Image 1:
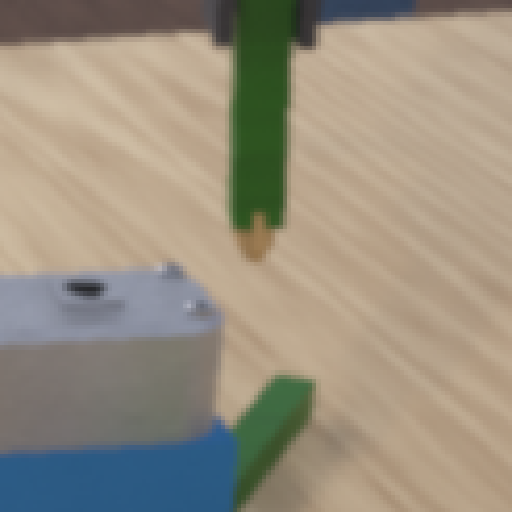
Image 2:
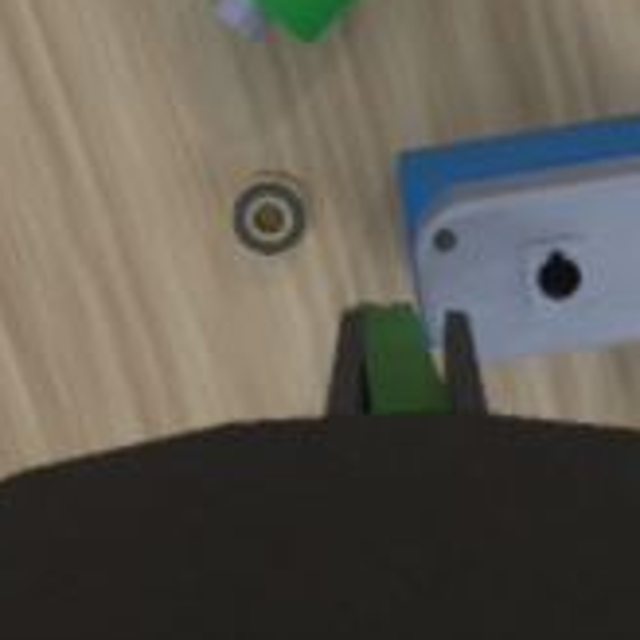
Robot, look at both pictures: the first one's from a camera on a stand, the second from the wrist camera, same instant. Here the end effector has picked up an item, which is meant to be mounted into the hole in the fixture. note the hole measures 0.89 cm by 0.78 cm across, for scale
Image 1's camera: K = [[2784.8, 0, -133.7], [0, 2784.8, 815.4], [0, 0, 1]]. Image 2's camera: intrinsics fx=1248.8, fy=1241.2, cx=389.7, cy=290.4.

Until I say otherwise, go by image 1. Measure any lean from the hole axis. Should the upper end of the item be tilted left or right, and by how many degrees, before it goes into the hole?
Right, 3 degrees
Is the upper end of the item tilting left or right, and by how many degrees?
Left, 3 degrees
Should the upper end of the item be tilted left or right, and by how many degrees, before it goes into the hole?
Right, 3 degrees
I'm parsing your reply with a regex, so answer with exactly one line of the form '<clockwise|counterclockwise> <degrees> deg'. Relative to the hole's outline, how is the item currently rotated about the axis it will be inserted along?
clockwise 10 deg
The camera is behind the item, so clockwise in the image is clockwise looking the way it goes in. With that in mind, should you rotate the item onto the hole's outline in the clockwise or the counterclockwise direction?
Rotate it in the counterclockwise direction.
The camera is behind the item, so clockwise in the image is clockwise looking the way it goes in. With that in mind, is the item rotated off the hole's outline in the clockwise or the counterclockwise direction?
It's rotated off in the clockwise direction.
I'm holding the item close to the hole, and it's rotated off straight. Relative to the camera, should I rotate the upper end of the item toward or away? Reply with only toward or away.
away
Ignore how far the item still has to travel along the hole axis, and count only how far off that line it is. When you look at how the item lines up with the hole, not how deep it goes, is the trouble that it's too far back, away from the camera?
Yes
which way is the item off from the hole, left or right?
right
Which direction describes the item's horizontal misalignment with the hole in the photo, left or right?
Right
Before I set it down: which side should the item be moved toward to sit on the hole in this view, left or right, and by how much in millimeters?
Left, 29.2 millimeters
